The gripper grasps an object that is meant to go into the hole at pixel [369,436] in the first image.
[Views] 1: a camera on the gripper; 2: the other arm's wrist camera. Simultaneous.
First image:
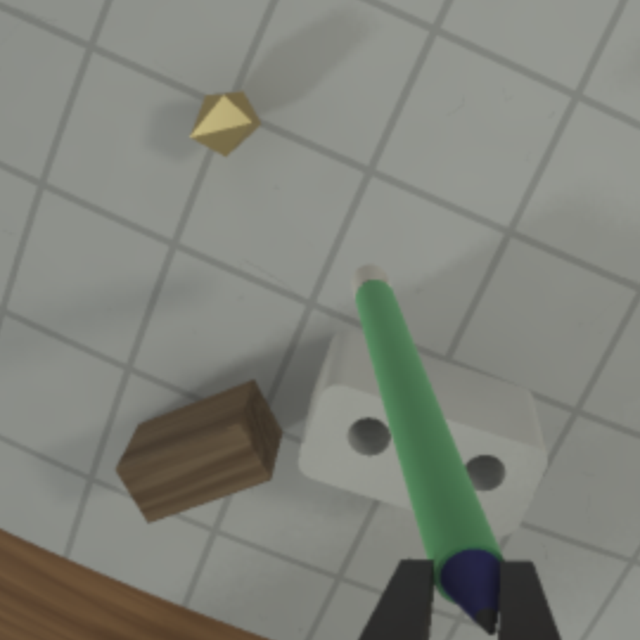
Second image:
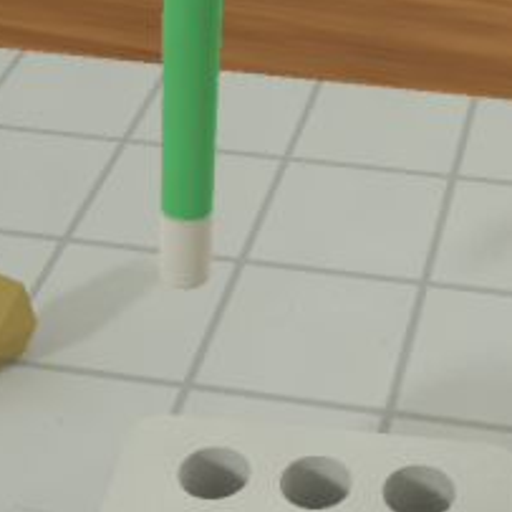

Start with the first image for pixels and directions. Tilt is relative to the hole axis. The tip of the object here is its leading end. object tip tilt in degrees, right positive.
-7
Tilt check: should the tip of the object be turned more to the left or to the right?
right
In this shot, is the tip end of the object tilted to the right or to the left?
It's tilted to the left.
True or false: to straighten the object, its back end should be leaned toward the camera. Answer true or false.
false
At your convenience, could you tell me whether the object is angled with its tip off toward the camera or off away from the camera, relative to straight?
Away
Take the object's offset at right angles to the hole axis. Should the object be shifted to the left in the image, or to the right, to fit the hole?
It should be shifted to the right.
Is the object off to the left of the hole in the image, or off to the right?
It's off to the left.
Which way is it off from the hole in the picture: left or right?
Left
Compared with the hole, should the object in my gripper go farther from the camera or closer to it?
It should go farther from the camera.
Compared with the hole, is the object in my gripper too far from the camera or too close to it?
It's too close to the camera.
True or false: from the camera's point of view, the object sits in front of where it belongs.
True
